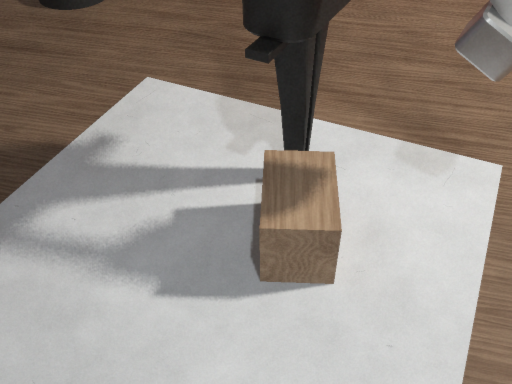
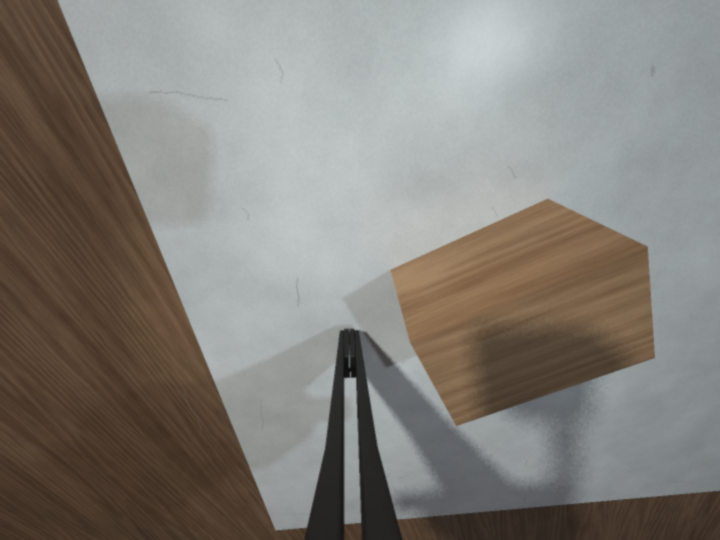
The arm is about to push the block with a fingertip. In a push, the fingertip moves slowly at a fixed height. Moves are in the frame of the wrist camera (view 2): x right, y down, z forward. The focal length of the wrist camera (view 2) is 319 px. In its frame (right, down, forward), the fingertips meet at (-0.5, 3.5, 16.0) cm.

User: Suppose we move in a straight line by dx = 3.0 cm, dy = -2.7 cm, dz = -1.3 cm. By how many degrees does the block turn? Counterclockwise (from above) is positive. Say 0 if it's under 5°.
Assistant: -13

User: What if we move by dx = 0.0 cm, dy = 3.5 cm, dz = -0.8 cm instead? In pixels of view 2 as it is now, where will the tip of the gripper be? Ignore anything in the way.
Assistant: (348, 416)
